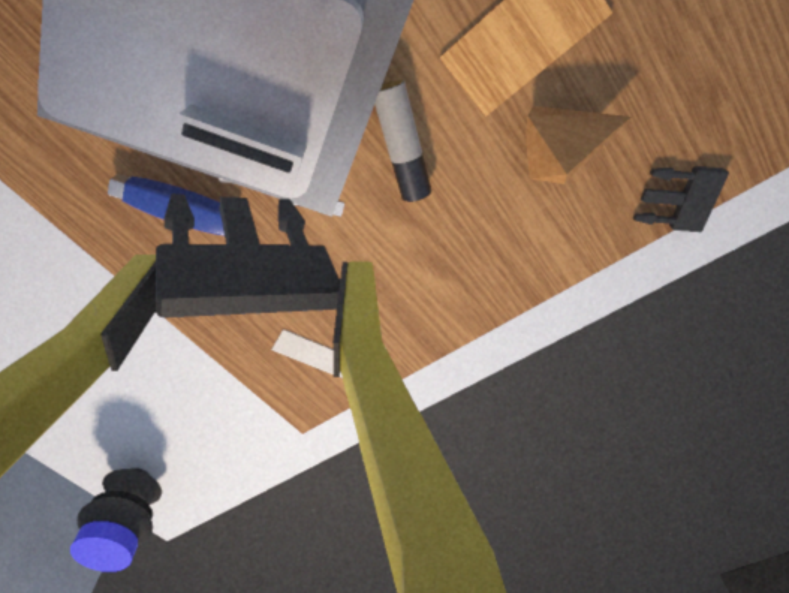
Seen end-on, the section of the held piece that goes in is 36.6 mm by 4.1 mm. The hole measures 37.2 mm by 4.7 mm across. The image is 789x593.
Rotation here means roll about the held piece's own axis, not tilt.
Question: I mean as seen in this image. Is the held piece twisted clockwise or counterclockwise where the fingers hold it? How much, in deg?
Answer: clockwise, 13°
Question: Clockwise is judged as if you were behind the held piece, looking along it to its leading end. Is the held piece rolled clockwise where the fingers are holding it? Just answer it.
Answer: yes
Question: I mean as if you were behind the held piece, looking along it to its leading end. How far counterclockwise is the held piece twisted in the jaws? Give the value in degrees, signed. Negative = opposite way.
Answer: -13
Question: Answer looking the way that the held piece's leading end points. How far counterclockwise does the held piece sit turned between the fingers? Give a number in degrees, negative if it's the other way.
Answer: -13
